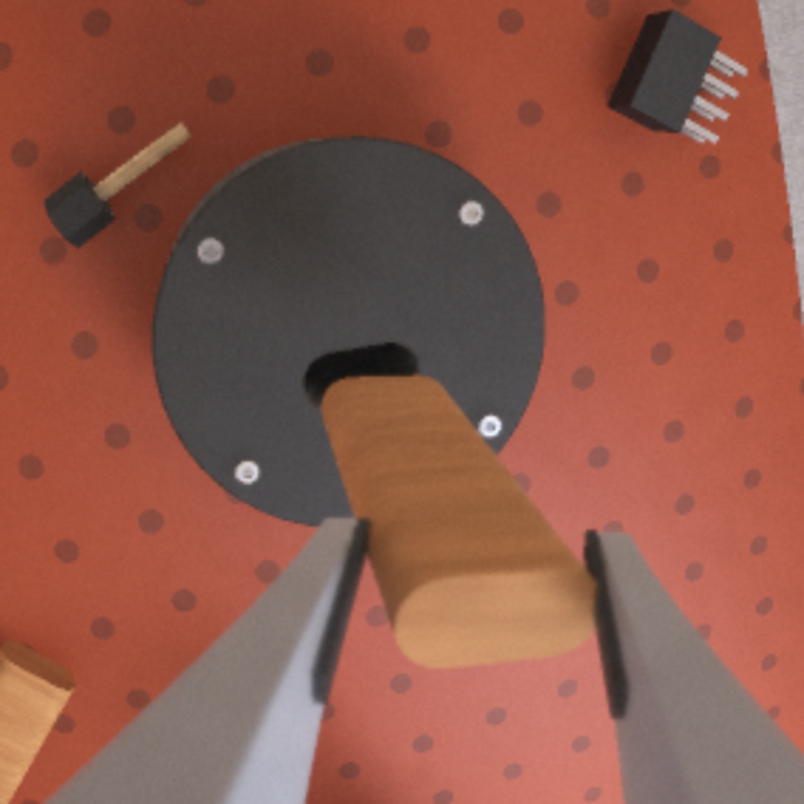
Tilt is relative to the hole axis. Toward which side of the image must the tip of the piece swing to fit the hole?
Left
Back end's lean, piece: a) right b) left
b
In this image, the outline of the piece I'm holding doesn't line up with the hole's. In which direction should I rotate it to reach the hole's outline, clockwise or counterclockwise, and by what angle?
Counterclockwise, 8°.
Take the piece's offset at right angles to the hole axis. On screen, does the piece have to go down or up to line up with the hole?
Down
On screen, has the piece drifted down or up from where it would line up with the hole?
Up
